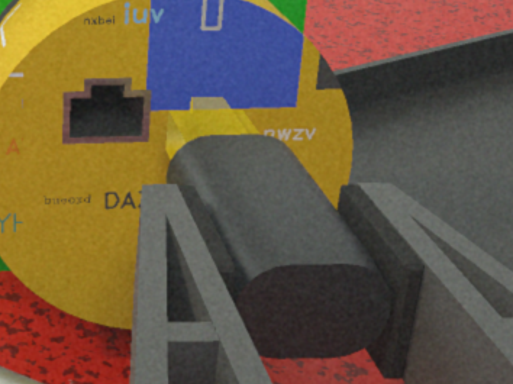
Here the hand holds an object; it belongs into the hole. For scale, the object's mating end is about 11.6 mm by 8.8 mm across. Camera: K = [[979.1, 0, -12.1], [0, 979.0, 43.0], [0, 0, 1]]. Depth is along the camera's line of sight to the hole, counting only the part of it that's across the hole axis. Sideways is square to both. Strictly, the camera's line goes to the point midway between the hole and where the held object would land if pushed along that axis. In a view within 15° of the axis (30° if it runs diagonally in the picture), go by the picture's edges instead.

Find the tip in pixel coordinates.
(203, 129)
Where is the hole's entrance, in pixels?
(106, 117)
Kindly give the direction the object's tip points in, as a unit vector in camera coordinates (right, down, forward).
[-0.04, -0.34, 0.94]
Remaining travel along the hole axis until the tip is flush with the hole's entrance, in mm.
7 mm
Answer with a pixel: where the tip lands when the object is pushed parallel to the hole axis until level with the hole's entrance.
(192, 109)
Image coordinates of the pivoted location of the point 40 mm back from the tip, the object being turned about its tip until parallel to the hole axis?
(289, 273)
